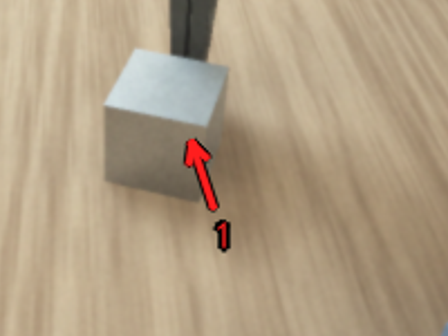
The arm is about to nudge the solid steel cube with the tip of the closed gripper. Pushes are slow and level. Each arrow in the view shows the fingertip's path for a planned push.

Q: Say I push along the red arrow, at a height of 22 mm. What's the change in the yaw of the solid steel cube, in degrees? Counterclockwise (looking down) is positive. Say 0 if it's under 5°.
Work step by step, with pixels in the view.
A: The push goes from (213, 207) to (192, 143).
In the view, it goes mostly up.
The center of mass is at (166, 124). Projected to the push's height, it's at (167, 116).
The push's line passes right of the center of mass.
Pushing up, right of the center of mass, turns it counterclockwise.
Answer: 10
